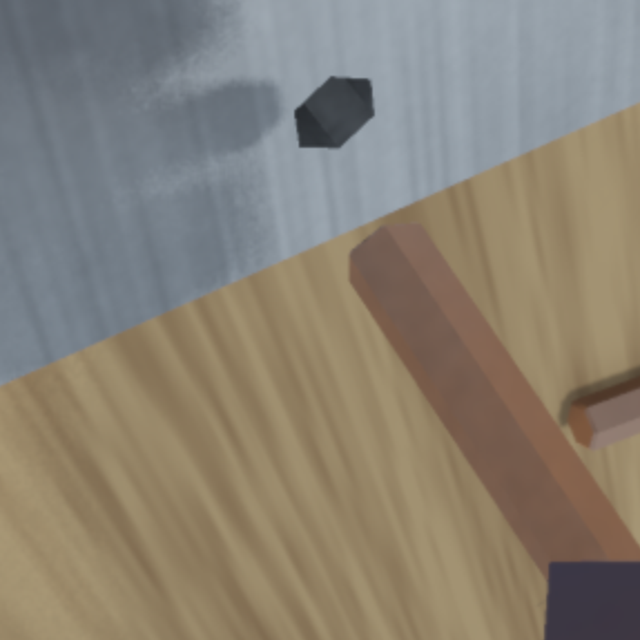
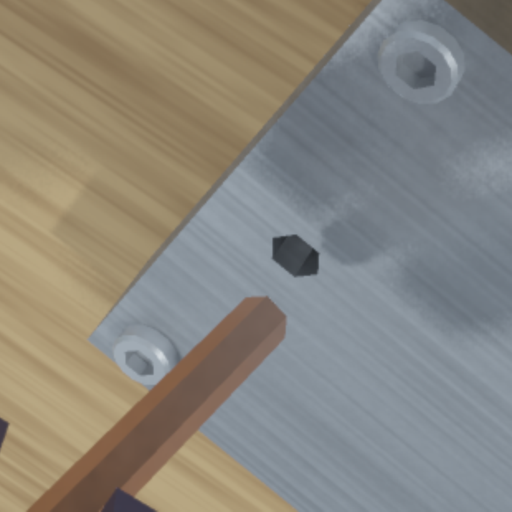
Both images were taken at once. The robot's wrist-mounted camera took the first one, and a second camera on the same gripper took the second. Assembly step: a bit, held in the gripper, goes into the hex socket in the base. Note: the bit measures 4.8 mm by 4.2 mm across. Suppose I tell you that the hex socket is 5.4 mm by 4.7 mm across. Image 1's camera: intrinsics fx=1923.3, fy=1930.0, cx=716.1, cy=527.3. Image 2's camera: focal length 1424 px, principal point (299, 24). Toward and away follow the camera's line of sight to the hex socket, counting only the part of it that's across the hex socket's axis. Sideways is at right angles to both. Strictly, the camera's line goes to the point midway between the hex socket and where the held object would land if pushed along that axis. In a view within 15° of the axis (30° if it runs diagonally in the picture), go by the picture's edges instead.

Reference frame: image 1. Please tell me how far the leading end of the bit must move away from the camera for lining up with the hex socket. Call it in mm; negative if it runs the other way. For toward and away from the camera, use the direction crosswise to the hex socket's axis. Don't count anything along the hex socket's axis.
1.4
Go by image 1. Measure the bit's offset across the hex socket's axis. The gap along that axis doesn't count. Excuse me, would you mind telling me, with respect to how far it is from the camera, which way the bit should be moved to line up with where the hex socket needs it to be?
Farther from the camera
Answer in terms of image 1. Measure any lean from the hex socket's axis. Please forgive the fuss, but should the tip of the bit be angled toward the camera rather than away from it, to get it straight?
No
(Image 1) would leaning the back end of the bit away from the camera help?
no
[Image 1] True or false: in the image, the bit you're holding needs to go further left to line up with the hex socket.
False
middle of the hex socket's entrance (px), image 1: (335, 113)
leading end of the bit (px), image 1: (381, 247)
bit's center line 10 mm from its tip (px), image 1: (482, 398)
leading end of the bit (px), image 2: (267, 315)
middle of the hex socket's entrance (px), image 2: (295, 256)
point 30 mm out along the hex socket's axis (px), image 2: (134, 503)
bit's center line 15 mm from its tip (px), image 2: (162, 421)
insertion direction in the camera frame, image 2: [0.40, -0.50, 0.76]
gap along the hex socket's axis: 9.9 mm
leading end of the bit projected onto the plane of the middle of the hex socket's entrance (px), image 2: (313, 243)
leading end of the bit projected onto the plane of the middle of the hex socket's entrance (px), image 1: (288, 127)
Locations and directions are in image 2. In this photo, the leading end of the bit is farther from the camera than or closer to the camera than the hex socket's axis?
closer
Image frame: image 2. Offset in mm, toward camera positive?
2.7 mm
